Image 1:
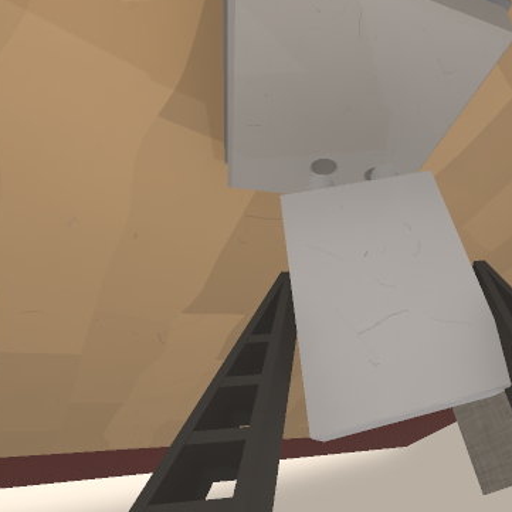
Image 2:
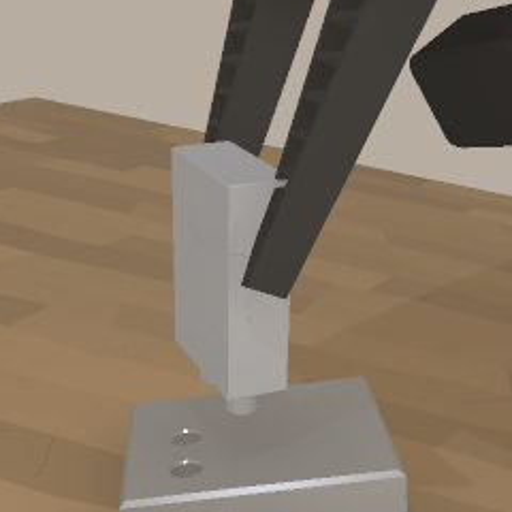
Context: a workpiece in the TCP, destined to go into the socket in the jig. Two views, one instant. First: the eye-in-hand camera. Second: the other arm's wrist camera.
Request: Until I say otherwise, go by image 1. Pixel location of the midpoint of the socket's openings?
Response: (351, 172)

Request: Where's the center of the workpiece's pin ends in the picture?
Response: (352, 177)

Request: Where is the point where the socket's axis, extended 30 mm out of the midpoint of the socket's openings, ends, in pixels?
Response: (360, 248)

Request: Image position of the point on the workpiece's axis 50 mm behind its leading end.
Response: (395, 340)

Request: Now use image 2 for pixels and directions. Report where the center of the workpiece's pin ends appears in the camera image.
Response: (227, 394)

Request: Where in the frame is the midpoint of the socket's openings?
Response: (186, 452)

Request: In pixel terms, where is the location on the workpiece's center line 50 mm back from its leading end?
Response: (229, 222)

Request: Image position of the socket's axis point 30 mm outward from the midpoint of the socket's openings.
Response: (171, 354)

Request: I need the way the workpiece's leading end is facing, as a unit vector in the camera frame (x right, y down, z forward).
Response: [0.02, 0.87, 0.49]

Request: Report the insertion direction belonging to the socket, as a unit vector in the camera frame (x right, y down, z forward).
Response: [0.14, 0.89, 0.43]

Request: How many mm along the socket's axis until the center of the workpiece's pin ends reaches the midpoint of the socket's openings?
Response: 14 mm

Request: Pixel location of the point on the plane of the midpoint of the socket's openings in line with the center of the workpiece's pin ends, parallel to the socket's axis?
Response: (233, 438)

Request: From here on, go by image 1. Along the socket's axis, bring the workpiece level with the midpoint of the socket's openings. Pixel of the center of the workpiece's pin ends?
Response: (347, 142)

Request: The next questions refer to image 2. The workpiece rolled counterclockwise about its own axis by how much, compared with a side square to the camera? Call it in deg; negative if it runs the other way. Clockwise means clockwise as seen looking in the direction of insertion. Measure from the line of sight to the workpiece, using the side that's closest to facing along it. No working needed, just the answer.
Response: 22

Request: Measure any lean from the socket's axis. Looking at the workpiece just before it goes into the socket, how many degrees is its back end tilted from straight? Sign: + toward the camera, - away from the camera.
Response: +4°

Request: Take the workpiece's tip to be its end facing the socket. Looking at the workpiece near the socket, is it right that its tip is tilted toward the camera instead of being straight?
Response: No

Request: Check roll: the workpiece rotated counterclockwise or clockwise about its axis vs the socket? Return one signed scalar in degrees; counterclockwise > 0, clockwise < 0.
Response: 20

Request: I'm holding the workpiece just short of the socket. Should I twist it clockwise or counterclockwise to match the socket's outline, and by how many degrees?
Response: Clockwise, 20 degrees.

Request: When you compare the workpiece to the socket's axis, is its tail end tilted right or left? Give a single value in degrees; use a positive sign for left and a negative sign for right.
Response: -7

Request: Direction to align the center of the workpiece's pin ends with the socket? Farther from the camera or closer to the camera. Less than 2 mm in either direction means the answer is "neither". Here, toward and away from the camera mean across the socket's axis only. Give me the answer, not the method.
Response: closer

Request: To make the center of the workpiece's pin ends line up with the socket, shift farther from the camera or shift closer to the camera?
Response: closer

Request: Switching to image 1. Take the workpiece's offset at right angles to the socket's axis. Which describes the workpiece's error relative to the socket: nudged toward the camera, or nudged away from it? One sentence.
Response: It's nudged toward the camera.

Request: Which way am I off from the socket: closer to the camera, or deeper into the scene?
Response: Closer to the camera.
